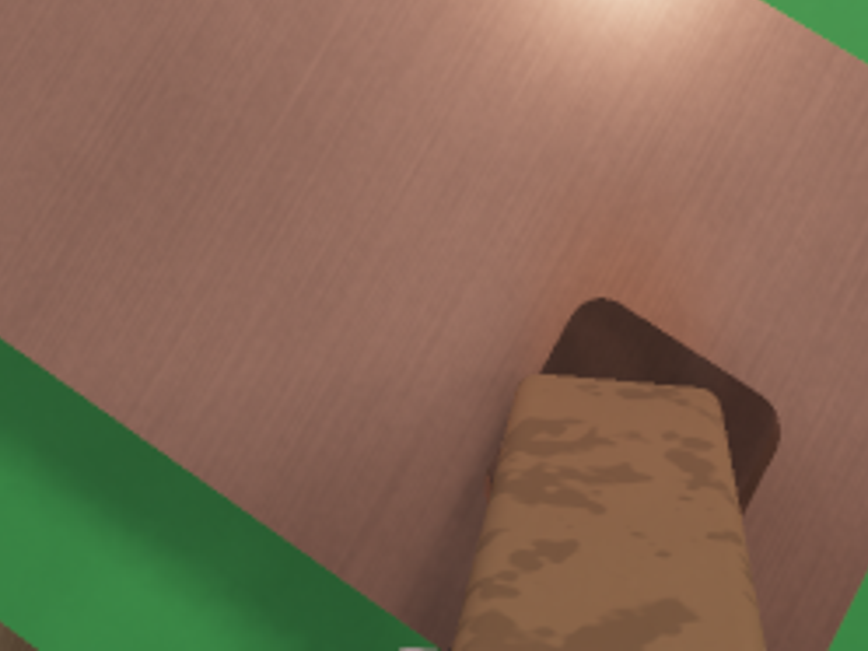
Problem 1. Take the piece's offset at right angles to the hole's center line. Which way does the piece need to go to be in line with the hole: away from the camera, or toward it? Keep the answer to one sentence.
It needs to go toward the camera.
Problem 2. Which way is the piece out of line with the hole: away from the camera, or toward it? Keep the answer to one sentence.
It is out of line away from the camera.
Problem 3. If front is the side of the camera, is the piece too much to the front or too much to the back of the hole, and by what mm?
Too much to the back, 2.6 mm.
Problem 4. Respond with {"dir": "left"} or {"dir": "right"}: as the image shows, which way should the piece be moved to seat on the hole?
{"dir": "right"}
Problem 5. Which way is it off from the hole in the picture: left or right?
Left
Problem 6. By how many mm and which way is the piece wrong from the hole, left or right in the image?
1.5 mm left
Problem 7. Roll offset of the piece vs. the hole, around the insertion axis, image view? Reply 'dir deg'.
ccw 27
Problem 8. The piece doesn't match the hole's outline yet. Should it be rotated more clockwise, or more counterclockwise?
It should be rotated more clockwise.
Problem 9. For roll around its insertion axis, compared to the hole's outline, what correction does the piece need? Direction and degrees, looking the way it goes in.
Clockwise 27°
